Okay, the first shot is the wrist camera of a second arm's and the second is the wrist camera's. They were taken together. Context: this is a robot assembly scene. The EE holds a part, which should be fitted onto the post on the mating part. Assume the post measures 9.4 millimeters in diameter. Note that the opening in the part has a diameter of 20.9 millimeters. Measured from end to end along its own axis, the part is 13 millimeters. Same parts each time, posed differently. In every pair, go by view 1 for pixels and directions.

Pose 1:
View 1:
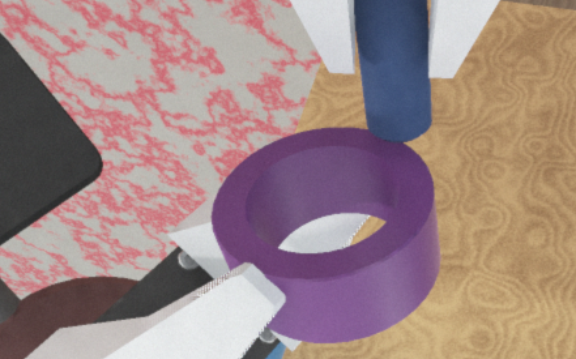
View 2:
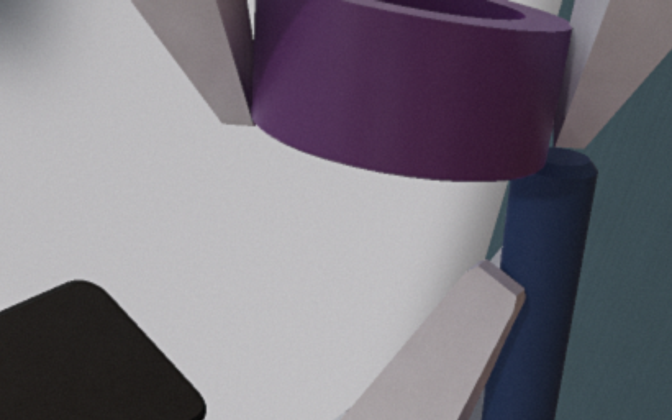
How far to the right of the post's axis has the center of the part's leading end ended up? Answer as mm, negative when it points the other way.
-11.9
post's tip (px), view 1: (399, 127)

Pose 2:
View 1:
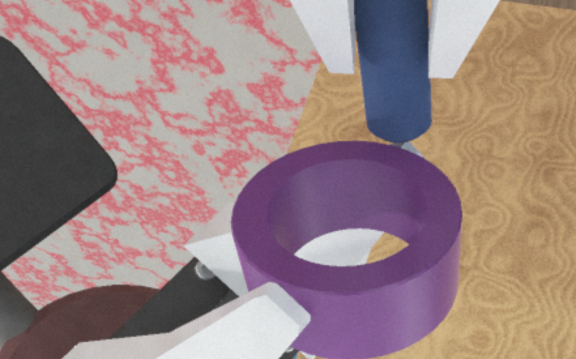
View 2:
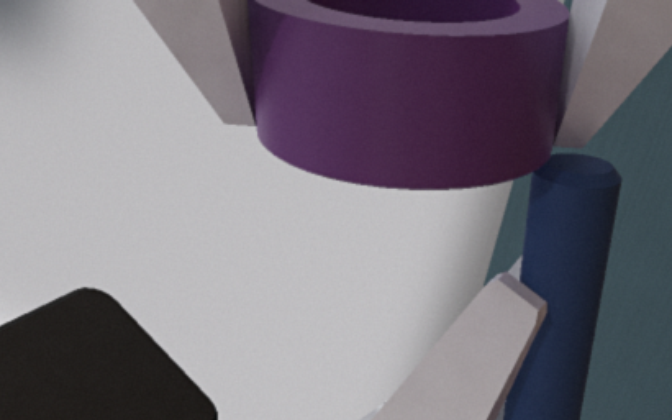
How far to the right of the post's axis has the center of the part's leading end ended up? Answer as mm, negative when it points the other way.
-8.4
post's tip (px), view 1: (399, 127)

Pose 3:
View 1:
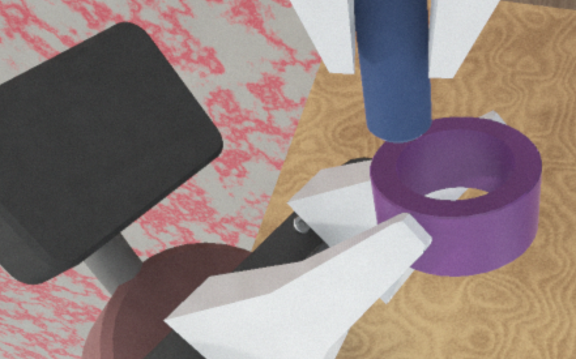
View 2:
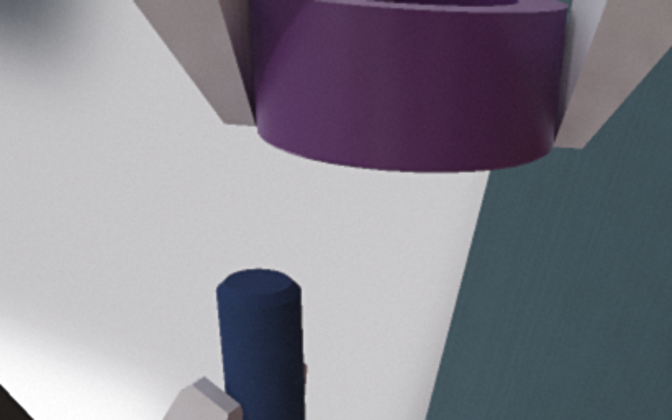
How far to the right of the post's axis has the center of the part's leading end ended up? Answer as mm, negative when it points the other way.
8.6
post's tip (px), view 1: (399, 127)
